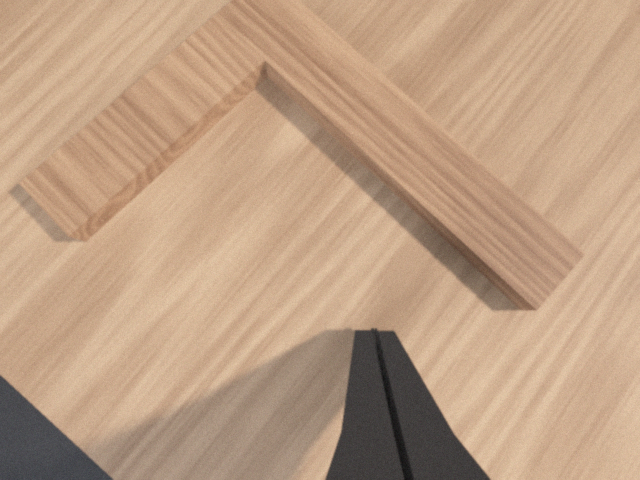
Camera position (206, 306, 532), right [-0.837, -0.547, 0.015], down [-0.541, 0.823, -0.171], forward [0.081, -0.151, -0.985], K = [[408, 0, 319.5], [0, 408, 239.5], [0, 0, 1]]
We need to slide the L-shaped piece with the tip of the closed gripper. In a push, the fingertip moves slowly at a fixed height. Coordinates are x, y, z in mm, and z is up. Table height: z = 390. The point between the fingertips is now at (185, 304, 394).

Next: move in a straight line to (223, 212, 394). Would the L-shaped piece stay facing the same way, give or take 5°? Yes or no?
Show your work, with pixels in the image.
The push goes from (372, 340) to (416, 69).
In the image, it goes mostly up.
The center of mass is at (301, 131).
The push's line passes right of the center of mass.
Pushing up, right of the center of mass, turns it counterclockwise.
Answer: No
